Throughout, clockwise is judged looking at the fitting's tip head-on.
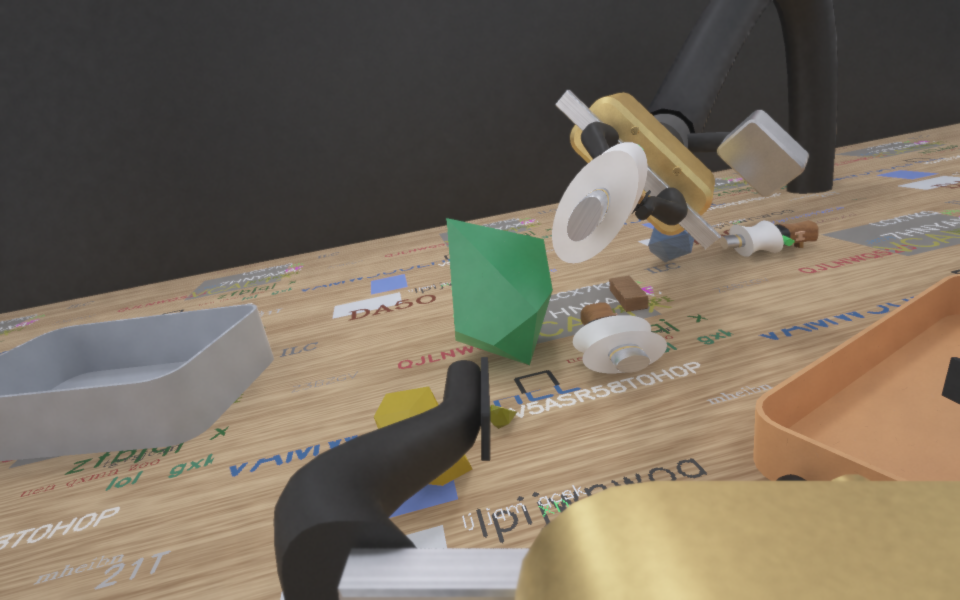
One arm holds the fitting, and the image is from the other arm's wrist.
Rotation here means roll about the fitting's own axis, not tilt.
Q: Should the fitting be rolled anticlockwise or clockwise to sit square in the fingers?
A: clockwise
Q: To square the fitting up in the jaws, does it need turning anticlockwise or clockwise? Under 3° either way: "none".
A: clockwise
